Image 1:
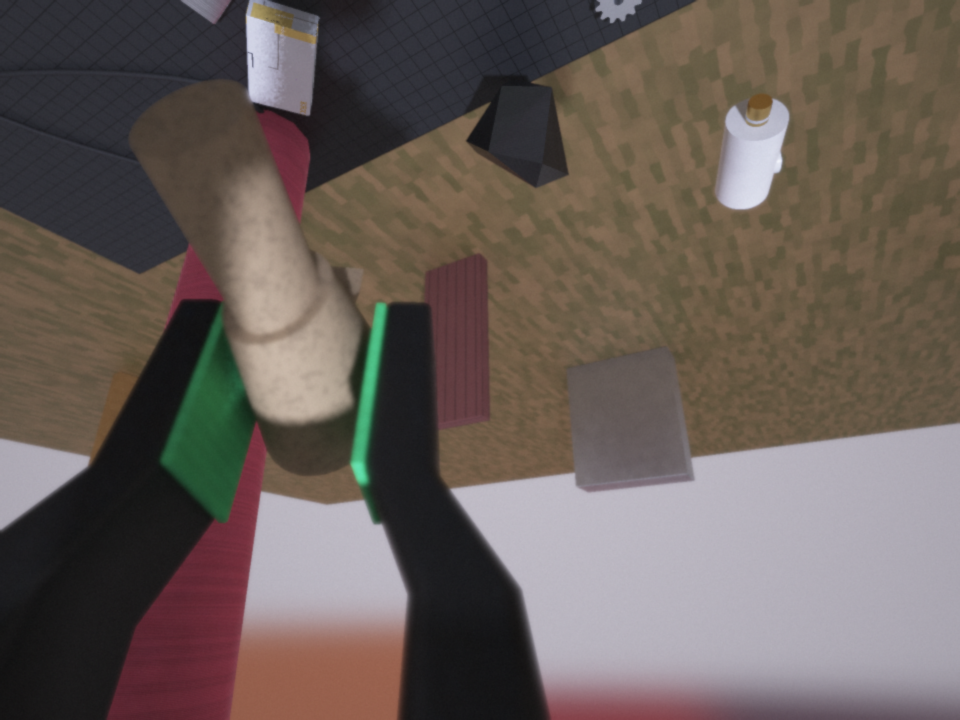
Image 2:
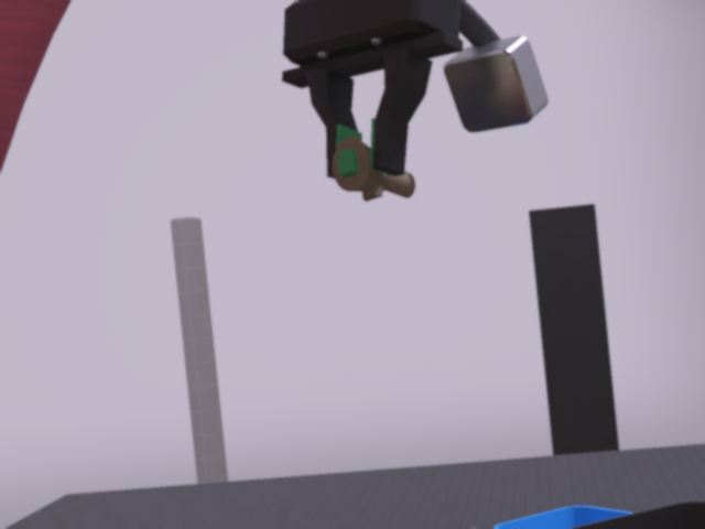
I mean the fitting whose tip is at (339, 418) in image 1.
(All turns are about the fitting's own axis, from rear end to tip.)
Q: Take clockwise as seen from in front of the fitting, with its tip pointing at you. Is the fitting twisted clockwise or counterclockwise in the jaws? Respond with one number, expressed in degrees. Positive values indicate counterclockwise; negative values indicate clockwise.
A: 10
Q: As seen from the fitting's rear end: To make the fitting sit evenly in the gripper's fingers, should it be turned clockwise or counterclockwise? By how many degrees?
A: Counterclockwise, 10°
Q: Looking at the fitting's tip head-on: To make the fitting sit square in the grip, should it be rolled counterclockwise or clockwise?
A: Clockwise
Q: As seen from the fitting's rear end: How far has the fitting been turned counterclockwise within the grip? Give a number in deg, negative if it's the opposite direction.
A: -10
